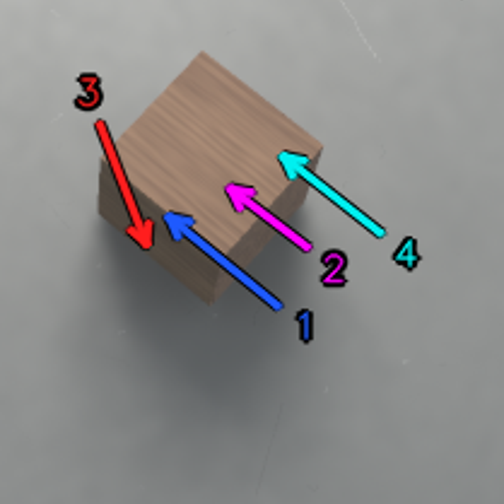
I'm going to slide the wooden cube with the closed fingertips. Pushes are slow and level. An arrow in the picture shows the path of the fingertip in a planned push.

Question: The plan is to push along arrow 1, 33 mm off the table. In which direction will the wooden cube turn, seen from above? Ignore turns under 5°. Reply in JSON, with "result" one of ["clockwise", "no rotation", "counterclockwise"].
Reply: {"result": "clockwise"}
